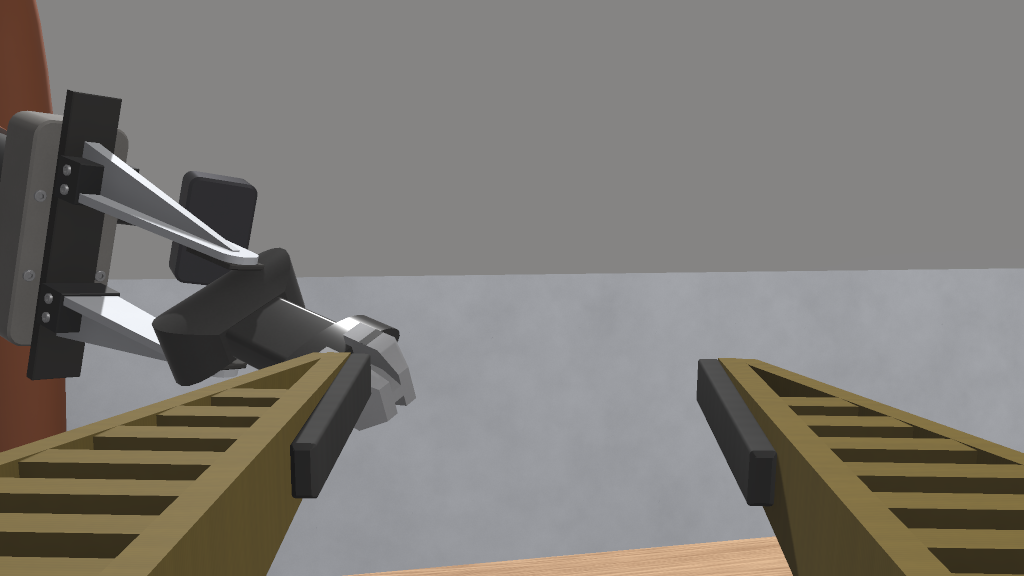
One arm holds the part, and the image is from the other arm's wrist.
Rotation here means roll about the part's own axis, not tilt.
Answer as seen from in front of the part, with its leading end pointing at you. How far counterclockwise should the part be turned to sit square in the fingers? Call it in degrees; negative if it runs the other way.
-31
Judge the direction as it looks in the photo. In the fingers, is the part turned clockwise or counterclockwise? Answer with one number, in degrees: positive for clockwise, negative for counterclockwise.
-31
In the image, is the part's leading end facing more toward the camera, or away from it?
toward
